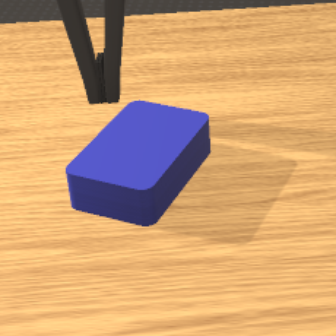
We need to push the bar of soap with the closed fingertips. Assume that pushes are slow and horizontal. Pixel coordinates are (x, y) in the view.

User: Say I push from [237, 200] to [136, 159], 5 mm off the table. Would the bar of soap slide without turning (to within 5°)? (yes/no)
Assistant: no
